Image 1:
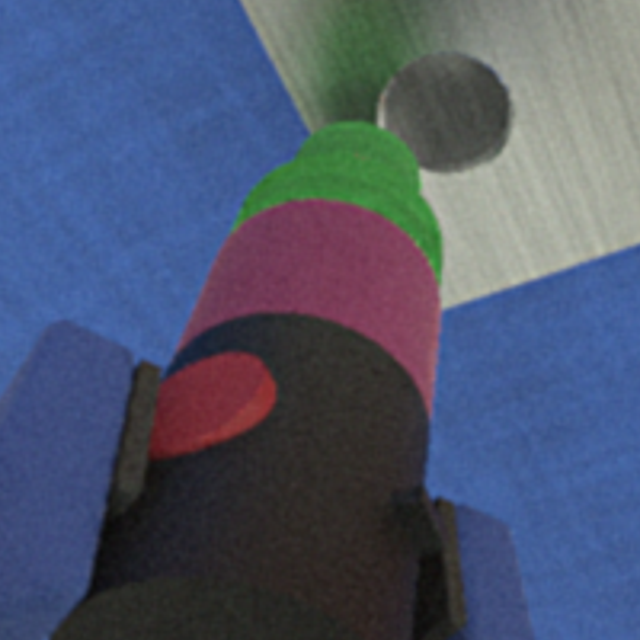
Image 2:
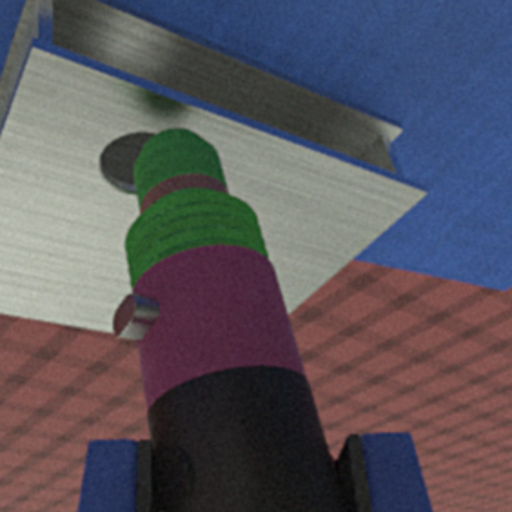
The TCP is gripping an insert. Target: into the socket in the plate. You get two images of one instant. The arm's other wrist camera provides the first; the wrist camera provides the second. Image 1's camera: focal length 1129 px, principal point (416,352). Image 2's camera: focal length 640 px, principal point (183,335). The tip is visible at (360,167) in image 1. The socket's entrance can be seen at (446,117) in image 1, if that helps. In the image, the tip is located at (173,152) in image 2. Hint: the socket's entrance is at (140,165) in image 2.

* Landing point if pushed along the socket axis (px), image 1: (363,141)
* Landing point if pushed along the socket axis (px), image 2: (169,126)
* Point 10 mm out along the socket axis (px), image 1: (446,148)
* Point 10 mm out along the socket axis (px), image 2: (143,197)
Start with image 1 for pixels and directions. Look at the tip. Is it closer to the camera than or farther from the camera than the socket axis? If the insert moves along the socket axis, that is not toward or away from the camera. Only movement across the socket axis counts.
Farther
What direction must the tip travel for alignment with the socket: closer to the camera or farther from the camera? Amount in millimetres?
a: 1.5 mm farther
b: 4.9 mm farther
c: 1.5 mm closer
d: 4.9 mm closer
d
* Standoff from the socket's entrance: 8.2 mm
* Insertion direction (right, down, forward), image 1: [0.02, -0.60, 0.80]
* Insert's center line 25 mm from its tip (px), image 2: (193,244)
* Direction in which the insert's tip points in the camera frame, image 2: [-0.16, -0.85, 0.50]
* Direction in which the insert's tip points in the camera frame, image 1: [0.07, -0.57, 0.82]
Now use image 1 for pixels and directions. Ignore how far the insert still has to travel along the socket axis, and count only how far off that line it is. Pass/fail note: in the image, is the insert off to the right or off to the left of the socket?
Off to the left
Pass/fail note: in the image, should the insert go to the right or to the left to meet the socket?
To the right
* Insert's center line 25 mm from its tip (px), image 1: (337,255)
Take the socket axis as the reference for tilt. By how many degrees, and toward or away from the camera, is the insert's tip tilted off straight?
2.0 degrees, away from the camera.
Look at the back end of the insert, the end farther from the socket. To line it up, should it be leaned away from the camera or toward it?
Away
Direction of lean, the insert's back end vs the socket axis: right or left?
Left
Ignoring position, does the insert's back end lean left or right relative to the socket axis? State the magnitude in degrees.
3.1° left
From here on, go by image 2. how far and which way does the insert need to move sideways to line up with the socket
7.5 mm left
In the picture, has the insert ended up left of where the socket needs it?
No
